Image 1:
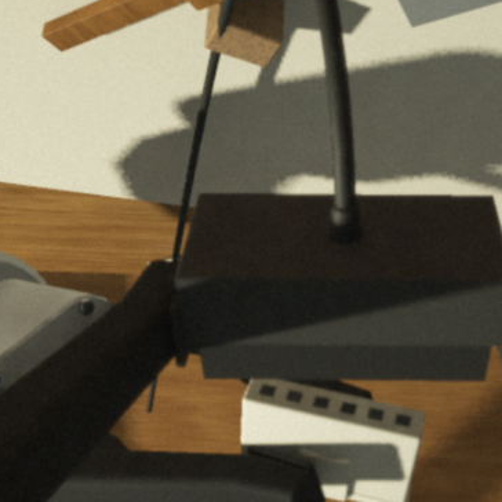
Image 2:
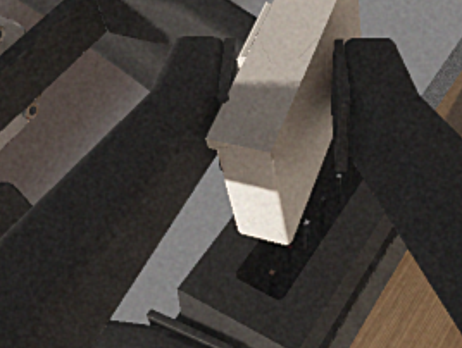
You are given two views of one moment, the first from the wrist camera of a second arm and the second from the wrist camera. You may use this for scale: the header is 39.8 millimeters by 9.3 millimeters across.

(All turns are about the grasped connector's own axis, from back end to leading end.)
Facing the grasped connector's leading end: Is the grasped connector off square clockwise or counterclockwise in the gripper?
Counterclockwise
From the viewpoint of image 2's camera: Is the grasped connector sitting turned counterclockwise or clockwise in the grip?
Clockwise
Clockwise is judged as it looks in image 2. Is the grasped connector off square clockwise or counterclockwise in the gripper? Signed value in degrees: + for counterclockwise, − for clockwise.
-19
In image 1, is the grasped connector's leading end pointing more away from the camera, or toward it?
Toward
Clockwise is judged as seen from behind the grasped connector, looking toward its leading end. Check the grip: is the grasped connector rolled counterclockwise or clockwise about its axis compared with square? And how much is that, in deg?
Clockwise, 19 deg
